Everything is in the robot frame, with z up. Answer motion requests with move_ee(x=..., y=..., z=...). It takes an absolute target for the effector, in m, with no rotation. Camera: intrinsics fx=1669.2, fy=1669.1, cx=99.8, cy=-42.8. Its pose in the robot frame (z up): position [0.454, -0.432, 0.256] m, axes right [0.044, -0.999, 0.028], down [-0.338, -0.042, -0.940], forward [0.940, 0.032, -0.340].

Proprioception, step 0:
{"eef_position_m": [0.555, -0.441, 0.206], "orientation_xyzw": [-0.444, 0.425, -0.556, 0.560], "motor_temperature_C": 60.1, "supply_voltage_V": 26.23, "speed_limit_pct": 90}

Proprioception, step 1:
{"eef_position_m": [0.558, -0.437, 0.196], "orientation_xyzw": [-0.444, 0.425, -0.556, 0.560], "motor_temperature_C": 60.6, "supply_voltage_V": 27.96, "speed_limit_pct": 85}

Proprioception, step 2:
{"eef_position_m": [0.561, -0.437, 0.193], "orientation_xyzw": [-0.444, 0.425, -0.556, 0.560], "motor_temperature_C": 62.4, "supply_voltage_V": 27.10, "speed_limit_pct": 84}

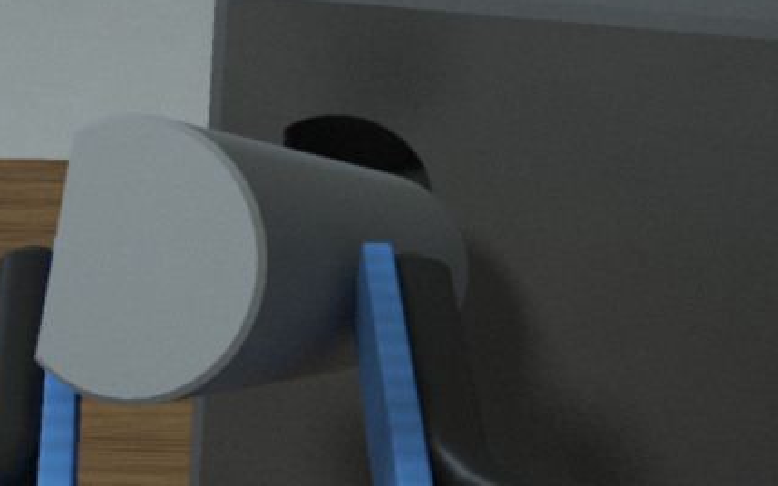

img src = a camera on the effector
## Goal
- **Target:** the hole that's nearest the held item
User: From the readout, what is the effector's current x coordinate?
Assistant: 0.561
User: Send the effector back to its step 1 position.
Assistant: move_ee(x=0.558, y=-0.437, z=0.196)
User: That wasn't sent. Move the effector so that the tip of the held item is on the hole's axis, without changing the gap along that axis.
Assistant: move_ee(x=0.561, y=-0.433, z=0.188)
